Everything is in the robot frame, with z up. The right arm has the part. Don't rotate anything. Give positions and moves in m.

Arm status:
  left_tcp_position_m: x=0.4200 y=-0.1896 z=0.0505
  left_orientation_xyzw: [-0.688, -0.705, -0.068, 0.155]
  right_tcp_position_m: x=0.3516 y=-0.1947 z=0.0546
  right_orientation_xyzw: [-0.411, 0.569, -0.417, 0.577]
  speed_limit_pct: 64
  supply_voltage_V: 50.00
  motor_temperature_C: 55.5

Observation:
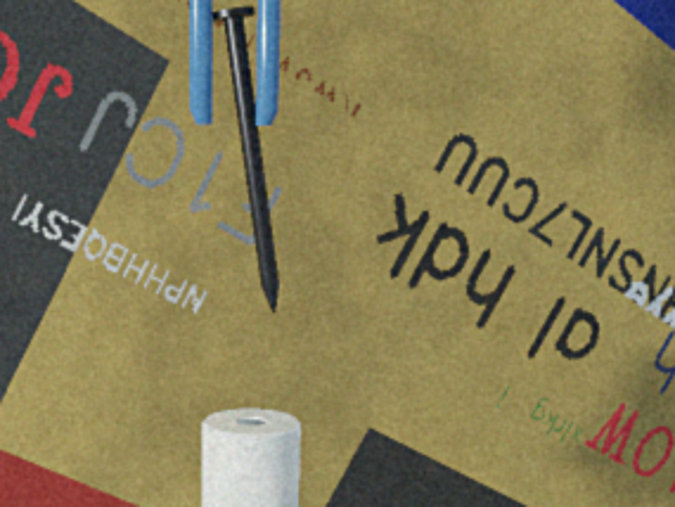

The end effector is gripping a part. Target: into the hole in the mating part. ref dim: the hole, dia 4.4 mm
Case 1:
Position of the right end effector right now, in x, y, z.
x=0.3516 y=-0.1947 z=0.0546

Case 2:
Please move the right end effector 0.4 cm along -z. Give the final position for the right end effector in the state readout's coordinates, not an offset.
x=0.3516 y=-0.1947 z=0.0506

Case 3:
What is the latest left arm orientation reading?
[-0.688, -0.705, -0.068, 0.155]
